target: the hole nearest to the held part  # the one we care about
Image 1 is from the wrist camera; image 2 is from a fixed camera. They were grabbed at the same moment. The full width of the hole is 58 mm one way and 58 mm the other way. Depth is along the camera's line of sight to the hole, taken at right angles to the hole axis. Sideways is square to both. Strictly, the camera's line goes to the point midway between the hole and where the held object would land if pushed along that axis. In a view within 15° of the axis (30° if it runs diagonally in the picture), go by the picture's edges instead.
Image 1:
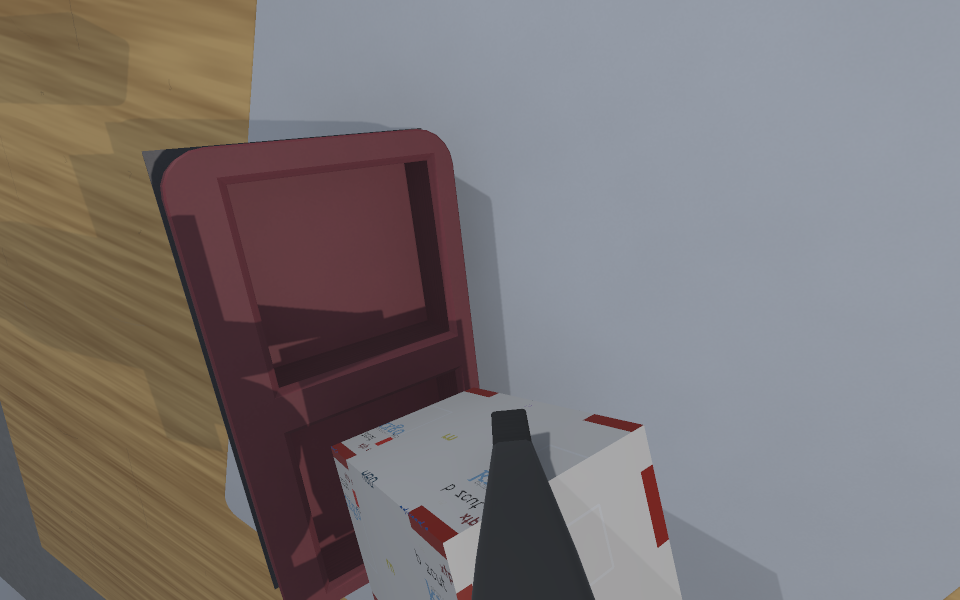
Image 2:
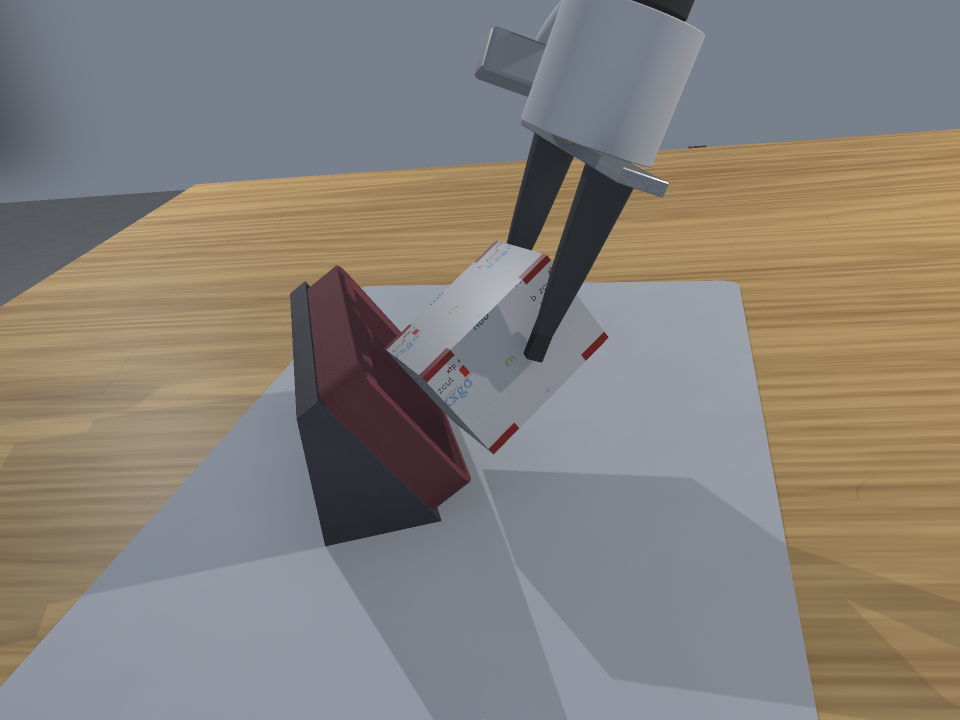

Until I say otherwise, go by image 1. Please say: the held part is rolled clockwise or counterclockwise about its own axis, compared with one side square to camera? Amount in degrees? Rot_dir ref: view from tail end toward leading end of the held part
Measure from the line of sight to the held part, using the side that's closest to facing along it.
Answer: 36° clockwise
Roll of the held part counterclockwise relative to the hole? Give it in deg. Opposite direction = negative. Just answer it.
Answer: 0
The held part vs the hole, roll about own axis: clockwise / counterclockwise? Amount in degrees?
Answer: 0°
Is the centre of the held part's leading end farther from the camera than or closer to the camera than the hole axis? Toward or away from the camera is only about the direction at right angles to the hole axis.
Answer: Farther
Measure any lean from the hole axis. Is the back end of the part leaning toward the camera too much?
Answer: Yes
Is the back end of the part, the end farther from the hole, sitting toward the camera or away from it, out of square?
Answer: Toward the camera
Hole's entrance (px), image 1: (396, 475)
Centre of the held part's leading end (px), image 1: (427, 488)
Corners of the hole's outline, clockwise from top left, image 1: (292, 436), (457, 372), (475, 505), (331, 586)
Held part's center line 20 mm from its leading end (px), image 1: (455, 507)
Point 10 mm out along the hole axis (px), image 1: (409, 490)
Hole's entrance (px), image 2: (412, 398)
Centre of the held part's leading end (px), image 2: (437, 400)
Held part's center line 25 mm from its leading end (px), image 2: (475, 362)
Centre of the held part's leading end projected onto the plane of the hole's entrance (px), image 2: (422, 411)
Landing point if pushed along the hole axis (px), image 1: (415, 475)
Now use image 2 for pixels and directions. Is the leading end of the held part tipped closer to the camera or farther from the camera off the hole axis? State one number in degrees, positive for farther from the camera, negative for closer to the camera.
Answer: -13
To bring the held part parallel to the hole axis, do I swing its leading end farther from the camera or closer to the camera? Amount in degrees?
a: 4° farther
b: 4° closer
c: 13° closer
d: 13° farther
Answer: d
